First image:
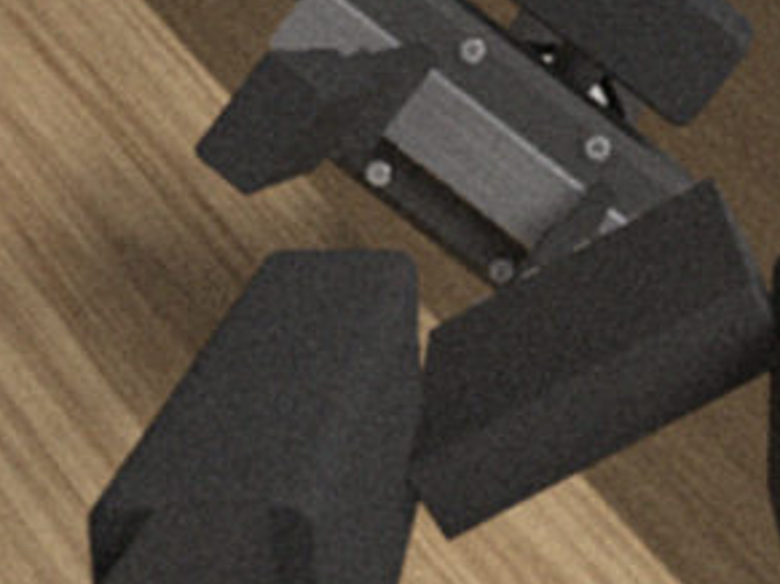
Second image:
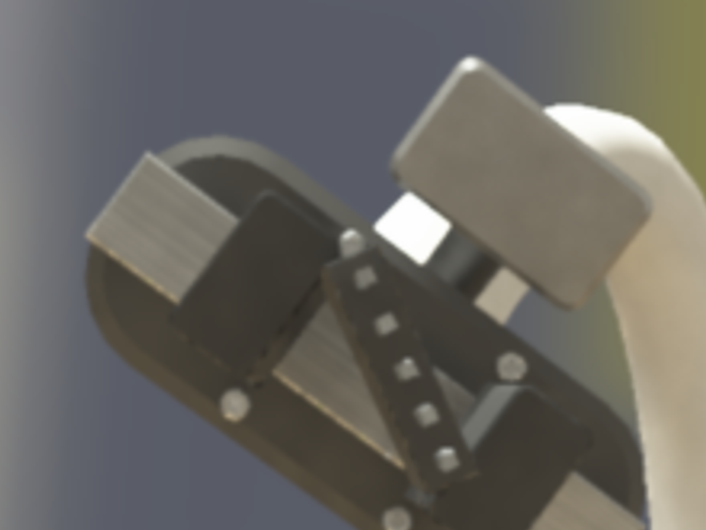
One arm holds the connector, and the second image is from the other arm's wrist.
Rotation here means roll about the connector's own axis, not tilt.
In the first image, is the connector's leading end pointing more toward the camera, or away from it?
away

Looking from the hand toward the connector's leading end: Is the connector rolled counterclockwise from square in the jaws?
yes

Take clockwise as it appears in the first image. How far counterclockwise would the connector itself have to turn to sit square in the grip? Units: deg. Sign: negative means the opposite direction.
-29

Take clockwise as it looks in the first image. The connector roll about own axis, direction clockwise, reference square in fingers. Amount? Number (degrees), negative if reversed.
-29
